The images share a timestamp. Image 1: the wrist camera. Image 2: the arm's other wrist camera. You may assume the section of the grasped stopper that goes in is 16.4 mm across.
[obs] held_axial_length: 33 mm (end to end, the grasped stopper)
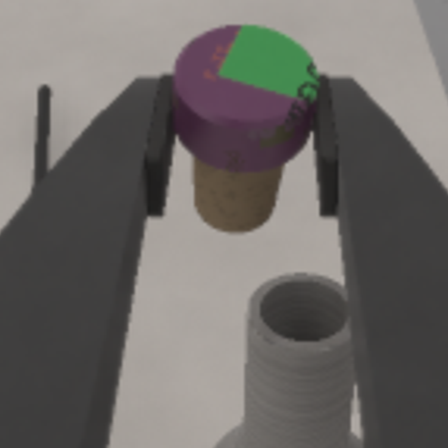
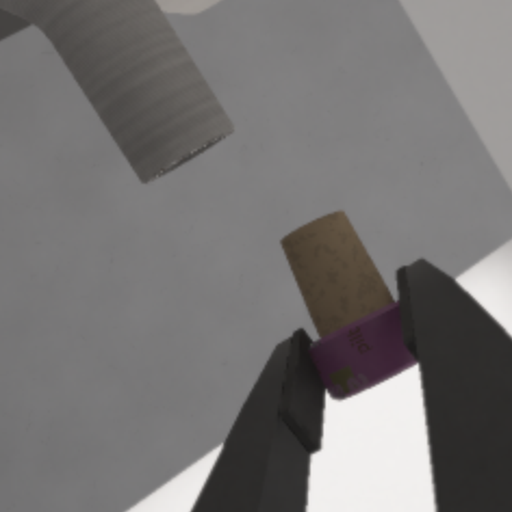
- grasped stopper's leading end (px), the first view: (234, 200)
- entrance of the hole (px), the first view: (304, 309)
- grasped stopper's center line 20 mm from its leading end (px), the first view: (241, 126)
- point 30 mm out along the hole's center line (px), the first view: (312, 182)
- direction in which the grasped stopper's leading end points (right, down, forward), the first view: [-0.07, 0.68, 0.73]
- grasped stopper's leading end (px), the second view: (312, 226)
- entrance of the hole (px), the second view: (190, 157)
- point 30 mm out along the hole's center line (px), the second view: (269, 281)
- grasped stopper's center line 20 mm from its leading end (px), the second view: (355, 315)
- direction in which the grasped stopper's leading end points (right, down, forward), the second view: [-0.44, -0.89, 0.14]
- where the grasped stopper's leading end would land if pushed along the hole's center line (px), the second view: (247, 122)
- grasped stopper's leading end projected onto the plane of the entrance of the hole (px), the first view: (232, 304)
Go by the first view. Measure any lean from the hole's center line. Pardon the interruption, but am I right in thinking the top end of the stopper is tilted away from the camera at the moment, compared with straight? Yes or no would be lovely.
No
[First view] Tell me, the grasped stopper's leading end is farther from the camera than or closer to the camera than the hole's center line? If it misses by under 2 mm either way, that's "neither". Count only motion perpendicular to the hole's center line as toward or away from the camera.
neither
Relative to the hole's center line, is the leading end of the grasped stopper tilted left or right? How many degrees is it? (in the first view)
3° left
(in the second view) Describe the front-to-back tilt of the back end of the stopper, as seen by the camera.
Leaning toward the camera
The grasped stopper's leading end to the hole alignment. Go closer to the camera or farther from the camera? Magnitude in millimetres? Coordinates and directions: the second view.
3 mm farther
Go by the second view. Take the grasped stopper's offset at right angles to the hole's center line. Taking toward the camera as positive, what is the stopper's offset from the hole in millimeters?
3 mm
